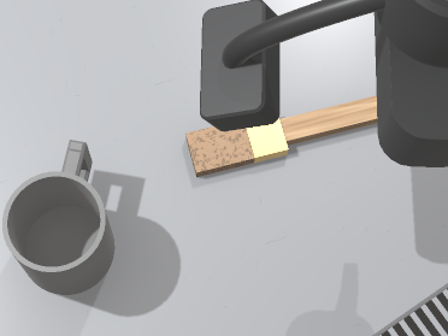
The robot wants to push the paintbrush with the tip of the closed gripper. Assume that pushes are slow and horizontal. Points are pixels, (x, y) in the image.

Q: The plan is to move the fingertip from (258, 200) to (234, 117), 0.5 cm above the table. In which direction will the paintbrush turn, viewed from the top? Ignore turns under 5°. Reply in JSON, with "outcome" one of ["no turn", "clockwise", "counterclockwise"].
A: {"outcome": "clockwise"}
